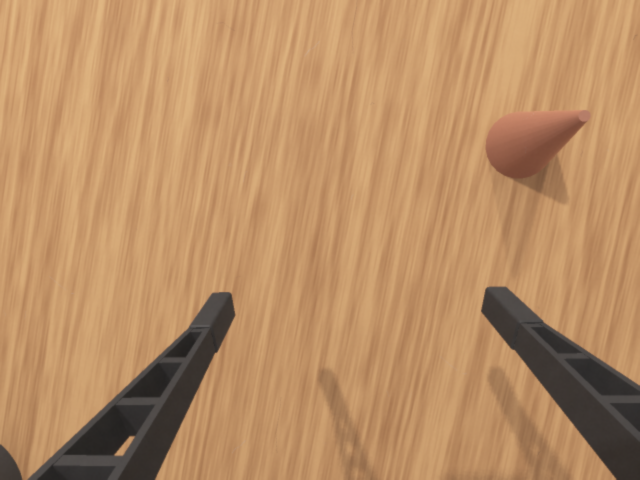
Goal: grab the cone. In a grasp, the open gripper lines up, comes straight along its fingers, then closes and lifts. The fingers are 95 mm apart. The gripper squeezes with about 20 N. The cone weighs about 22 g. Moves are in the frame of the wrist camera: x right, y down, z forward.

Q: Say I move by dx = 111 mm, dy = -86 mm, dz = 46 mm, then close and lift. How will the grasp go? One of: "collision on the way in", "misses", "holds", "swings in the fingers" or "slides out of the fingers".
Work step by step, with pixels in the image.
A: Open fingertips: (459, 129) and (639, 122)
Their height above the table: 26 mm
Way in: clear.
The fingers overlap it by 22 mm from their tips.
Width at the pads: 21 mm
Once gripped, the pads press on it about 20° from head-on.
Weight: about 22 g
Center of mass: (534, 138)
The pads can hold that.
Answer: holds

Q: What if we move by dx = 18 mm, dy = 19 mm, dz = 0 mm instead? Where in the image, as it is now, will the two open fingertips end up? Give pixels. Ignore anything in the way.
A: (279, 352) and (529, 350)

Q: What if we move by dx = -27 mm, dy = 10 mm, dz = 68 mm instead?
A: (223, 295) and (375, 292)
